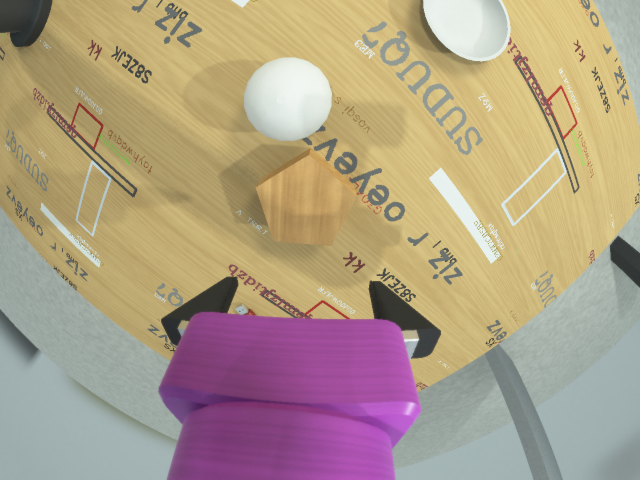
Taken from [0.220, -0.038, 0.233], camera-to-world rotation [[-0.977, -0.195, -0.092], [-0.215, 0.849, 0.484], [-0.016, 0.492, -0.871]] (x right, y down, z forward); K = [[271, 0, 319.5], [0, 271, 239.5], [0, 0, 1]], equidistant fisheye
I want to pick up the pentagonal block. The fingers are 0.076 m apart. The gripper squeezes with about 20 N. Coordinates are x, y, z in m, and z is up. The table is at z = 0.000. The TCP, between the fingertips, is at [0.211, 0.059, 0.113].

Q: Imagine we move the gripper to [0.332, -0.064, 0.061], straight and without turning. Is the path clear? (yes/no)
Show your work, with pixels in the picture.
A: Path of the gripper's tip: [302, 283] to [167, 44]
Height above the table: 0.113 m to 0.061 m
Nothing is in the way.
Answer: yes
